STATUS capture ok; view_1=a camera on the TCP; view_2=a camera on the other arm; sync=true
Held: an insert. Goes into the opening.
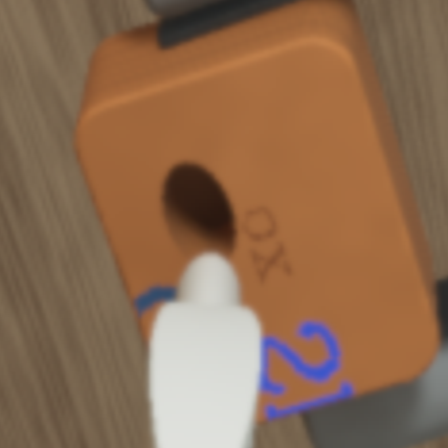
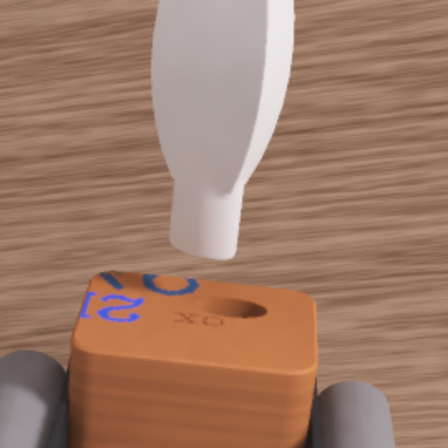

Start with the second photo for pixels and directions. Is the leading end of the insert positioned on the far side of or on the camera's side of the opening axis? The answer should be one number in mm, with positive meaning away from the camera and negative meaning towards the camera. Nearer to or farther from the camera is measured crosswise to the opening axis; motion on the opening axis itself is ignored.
0.6
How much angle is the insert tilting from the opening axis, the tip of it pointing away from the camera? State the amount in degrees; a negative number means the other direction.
0
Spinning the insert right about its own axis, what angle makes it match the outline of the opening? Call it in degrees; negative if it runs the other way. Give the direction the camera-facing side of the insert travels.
23
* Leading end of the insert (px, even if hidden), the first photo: (207, 306)
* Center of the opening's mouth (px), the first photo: (199, 216)
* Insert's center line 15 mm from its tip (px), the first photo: (201, 392)
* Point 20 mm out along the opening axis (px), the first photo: (188, 324)
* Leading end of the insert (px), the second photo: (201, 248)
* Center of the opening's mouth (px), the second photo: (231, 307)
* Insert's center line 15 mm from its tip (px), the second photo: (214, 124)
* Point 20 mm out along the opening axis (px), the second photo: (250, 147)
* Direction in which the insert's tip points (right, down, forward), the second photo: [-0.09, 0.83, 0.55]
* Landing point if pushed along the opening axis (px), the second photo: (196, 302)
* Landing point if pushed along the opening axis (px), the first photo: (210, 269)
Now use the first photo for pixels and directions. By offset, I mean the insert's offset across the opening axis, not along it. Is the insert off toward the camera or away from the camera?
away from the camera
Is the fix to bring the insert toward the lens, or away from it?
Toward the lens, 4.1 mm.
